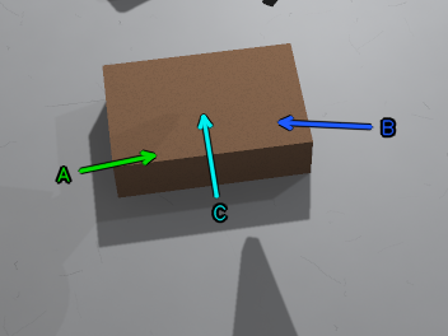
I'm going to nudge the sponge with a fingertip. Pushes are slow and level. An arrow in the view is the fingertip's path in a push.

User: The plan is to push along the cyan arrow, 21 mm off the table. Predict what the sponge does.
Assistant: It slides along with almost no turn.
